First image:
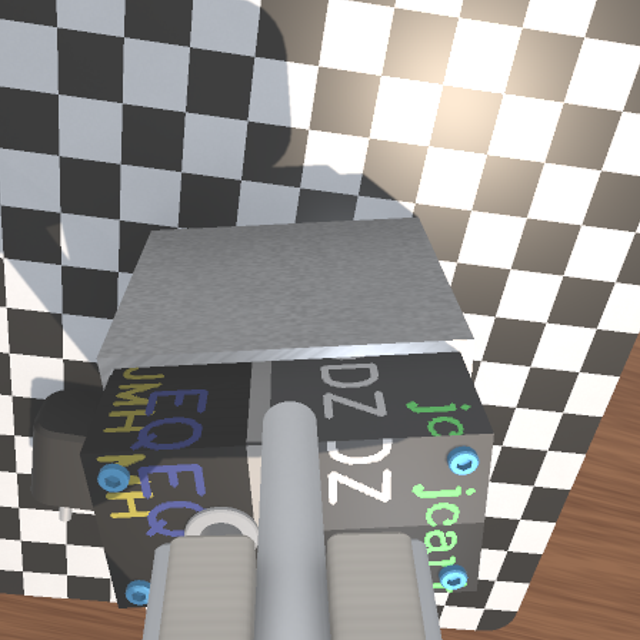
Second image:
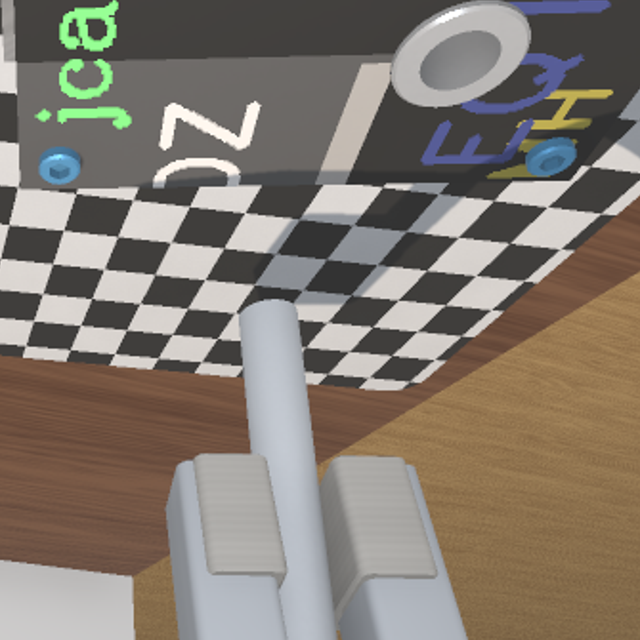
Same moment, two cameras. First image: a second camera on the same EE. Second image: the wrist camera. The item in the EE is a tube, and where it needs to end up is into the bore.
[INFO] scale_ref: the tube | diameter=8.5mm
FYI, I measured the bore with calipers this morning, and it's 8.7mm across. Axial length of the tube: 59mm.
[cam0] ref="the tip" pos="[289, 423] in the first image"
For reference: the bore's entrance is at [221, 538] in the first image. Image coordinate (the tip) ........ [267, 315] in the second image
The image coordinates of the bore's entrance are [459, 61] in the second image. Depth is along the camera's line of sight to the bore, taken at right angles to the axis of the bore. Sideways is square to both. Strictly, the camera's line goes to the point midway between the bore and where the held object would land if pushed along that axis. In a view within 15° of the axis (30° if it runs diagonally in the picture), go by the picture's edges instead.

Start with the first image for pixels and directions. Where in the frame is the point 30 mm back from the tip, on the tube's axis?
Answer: [291, 581]

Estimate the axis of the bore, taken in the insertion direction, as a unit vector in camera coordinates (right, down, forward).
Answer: [-0.02, -0.47, 0.88]

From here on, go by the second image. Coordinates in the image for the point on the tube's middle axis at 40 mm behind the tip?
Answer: [295, 570]

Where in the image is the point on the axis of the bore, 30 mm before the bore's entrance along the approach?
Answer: [508, 274]

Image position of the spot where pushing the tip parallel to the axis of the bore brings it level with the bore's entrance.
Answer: [261, 254]

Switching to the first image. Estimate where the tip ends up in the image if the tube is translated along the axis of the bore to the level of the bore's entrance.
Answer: [289, 382]

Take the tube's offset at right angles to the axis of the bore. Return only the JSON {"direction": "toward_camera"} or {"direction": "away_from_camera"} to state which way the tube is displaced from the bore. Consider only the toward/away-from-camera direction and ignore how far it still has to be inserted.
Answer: {"direction": "toward_camera"}

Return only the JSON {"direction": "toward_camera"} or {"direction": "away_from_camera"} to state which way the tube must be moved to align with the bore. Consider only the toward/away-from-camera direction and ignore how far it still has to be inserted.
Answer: {"direction": "away_from_camera"}

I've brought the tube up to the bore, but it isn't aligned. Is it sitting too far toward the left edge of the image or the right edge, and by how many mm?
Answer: The right edge, 10.7 mm

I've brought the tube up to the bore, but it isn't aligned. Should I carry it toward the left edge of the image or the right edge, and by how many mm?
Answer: The left edge, 10.7 mm

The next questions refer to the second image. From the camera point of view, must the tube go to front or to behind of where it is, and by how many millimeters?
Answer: To front, 28.2 mm

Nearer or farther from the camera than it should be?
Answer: farther

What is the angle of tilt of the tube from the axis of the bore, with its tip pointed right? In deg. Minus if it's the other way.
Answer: 0
